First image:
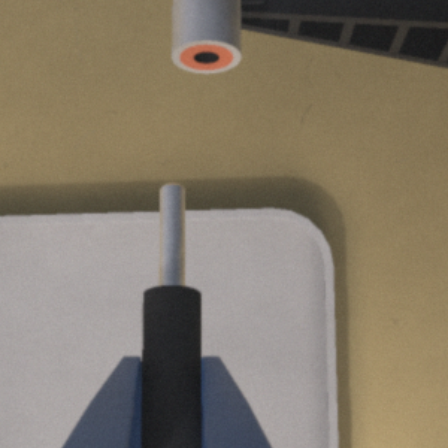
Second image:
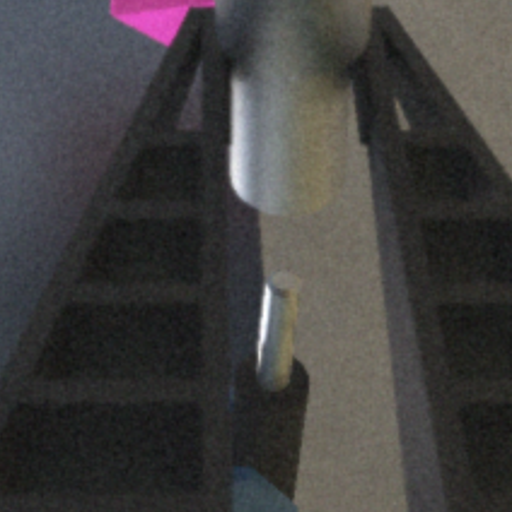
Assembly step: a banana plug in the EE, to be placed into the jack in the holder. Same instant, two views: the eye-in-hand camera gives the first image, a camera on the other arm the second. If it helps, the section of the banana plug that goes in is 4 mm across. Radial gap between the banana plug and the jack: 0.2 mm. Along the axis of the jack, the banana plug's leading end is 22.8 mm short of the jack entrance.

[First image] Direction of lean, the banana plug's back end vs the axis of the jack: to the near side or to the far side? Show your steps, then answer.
If it were straight, the banana plug would be seen about 69° from end-on
It's seen about 66° from end-on
Its back end leans 69 - 66 = 3° to the near side, so its leading end points to the far side
=> Near side

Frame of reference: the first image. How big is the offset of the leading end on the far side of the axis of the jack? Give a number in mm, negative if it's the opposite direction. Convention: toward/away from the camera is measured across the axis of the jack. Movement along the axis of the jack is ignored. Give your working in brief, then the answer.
The first image: leading end at [172, 186], jack at [206, 57]
The second image: leading end at [284, 280], jack at [287, 173]
Let g be the gap along the axis, d the offset away from the first image's camera, and s the offset to the right in the first image
s ≈ -5.3 mm
In the first image it looks 20.2 mm out along the axis: 0.88 g + 0.47 d + 0.01 s = 20.2
In the second image it looks 0.0 mm across the axis (right is positive): 1.0 d + 0.06 s = 0.0
Solving: g = 22.8 mm, d = 0.3 mm
=> 0.3

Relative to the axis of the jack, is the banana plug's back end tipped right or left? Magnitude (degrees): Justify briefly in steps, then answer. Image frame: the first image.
Leading end at [172, 186]
30 mm back along its center line: [171, 371]
If it were straight, that would be at [169, 373]
The difference has a component of 2.5 px right
At about 6.7 px/mm, that's 2.5 / 6.7 = 0.4 mm
Its back end leans asin(0.4 / 30) = 1° that way, so its leading end points left
=> Right, 1°

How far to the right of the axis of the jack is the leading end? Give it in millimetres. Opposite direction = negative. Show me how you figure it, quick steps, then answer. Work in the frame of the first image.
Leading end at [172, 186], jack at [206, 57]
Gap along the axis ≈ 22.8 mm
Pushed straight in, it lands at [174, 58]
Its miss has a component of 31.6 px left
Scale that way ≈ 6.01 px/mm
Offset = 31.6 / 6.01 = 5.3 mm
=> -5.3
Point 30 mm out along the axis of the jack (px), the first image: [205, 228]
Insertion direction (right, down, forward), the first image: [0.02, -0.95, 0.31]
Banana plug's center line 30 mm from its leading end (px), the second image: [265, 441]
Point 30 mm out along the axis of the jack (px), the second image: [282, 359]
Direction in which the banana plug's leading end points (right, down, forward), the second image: [0.05, -0.82, -0.57]
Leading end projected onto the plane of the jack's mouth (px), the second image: [288, 135]
